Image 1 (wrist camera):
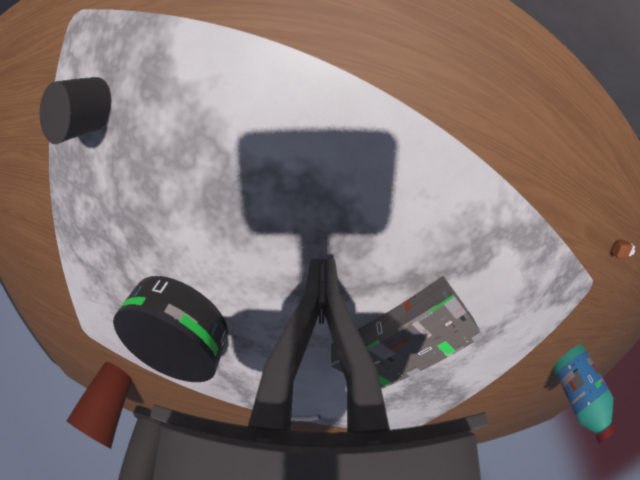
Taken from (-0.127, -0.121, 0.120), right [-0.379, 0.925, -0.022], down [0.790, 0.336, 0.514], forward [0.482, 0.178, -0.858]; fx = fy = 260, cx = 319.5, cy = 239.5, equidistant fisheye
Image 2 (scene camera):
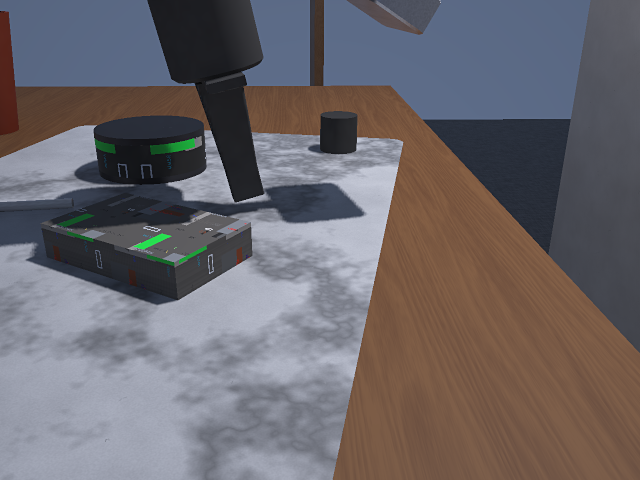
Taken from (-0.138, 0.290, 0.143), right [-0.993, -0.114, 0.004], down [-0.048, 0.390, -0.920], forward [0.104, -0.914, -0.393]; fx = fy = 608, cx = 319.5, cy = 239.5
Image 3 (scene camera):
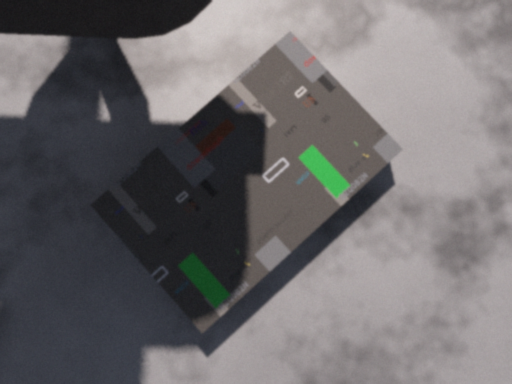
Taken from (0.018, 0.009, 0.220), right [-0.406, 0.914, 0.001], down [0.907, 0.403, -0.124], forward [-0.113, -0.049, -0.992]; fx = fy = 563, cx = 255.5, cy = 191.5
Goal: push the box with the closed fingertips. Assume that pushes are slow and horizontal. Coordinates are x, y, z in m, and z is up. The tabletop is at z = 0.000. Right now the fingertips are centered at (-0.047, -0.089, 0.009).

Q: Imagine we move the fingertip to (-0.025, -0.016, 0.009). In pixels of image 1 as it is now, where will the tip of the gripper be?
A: (409, 327)

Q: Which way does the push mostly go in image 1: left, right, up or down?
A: right

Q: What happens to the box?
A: It slides, and turns clockwise by about 15° (seen from above).
